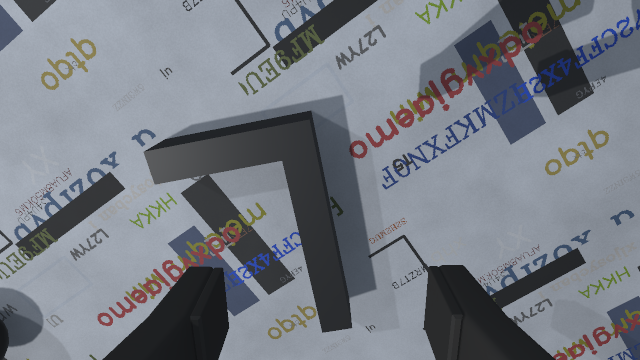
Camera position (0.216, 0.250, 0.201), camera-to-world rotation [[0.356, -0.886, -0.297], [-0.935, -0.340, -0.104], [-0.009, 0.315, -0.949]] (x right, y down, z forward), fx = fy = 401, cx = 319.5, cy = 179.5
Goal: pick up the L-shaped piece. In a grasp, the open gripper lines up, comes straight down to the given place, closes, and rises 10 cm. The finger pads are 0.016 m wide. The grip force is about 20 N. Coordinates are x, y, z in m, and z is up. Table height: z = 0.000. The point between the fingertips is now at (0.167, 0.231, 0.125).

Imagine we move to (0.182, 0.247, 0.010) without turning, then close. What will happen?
A finger hits the L-shaped piece on the way in.
